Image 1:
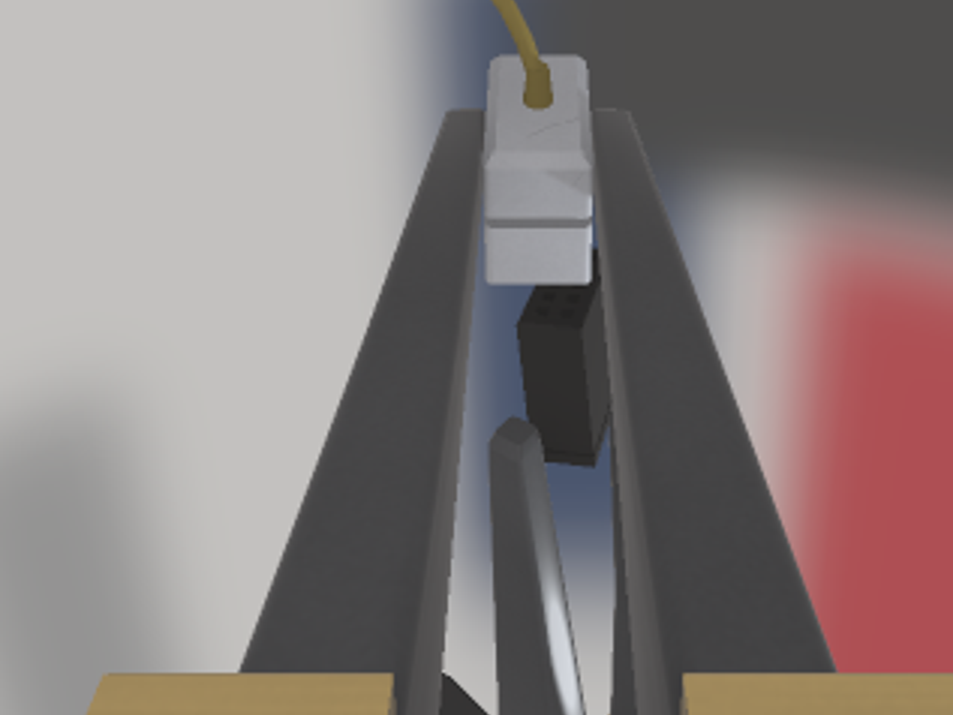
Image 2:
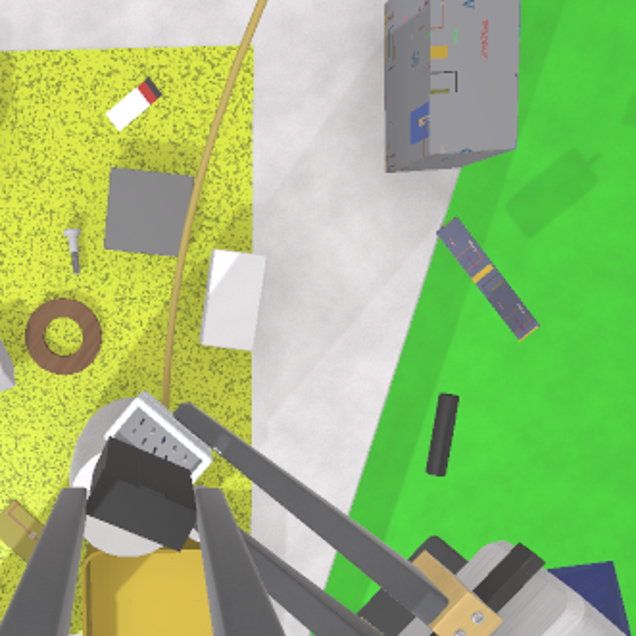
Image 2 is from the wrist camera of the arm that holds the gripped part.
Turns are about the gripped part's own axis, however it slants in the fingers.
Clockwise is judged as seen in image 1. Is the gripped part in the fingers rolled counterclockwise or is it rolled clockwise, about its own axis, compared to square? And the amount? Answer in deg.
counterclockwise, 24 deg

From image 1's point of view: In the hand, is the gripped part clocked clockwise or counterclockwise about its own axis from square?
counterclockwise

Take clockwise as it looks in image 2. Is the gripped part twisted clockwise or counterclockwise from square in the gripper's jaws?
clockwise
